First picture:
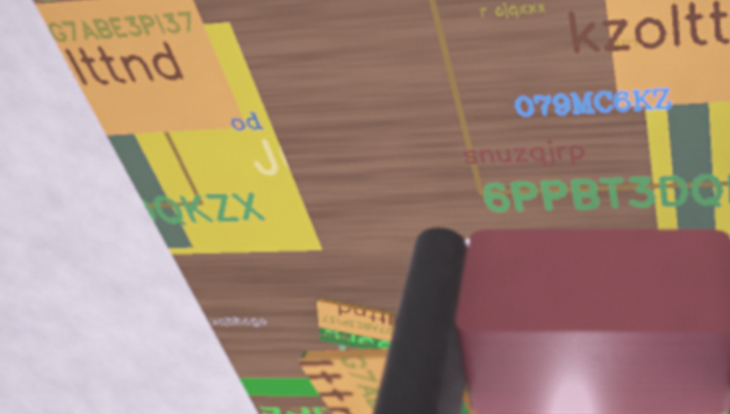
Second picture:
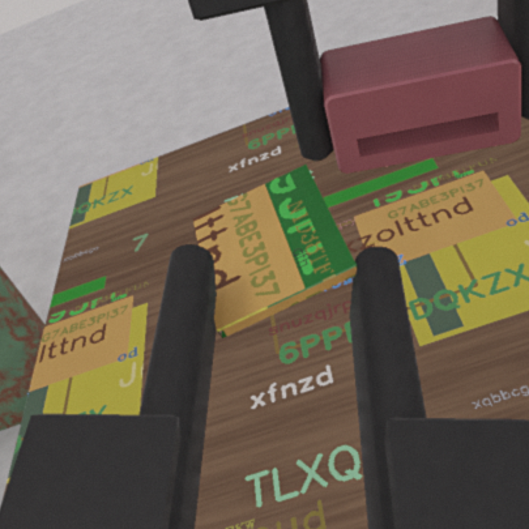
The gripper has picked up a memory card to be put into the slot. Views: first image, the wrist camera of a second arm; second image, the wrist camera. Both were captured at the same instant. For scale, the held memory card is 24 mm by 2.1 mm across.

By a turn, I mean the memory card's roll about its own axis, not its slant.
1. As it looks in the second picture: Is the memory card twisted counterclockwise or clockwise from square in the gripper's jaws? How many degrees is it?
Counterclockwise, 23°

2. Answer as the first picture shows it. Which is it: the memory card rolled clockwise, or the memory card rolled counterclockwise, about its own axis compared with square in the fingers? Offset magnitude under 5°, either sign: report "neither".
Clockwise

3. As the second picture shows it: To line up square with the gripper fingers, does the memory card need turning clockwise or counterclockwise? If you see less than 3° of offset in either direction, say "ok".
Clockwise
